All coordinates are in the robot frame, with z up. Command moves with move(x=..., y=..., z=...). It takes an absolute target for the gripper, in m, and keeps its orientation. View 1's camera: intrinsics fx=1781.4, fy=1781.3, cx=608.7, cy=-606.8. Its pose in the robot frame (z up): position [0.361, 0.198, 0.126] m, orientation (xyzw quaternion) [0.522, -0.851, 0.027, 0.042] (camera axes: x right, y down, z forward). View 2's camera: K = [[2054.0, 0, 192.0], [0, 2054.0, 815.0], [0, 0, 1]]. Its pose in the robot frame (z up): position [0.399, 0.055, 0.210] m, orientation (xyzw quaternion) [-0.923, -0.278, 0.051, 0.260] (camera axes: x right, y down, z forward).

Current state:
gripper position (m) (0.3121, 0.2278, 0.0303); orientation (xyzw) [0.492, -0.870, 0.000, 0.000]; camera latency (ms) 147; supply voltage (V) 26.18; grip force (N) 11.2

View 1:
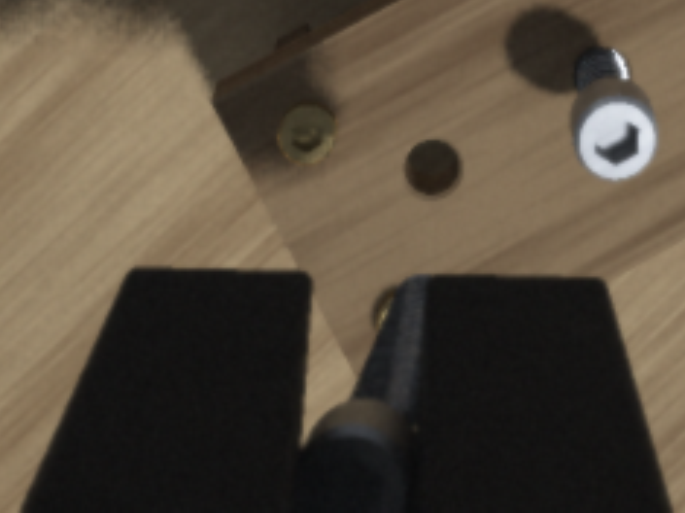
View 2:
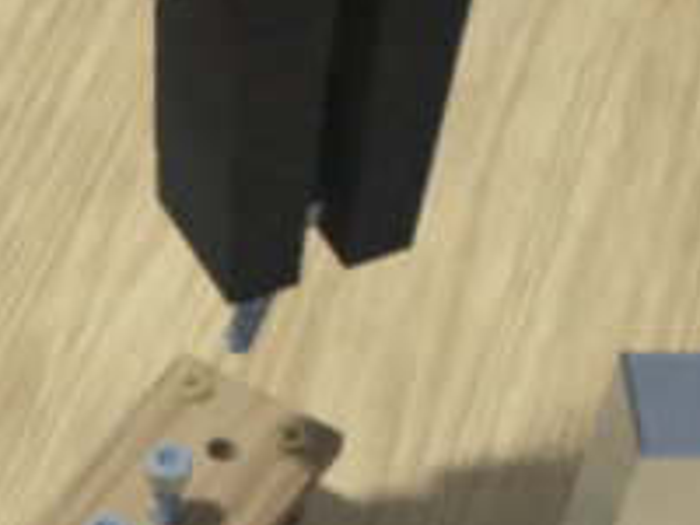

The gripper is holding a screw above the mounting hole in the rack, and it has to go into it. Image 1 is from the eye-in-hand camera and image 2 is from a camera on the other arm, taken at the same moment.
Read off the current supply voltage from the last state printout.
26.18 V
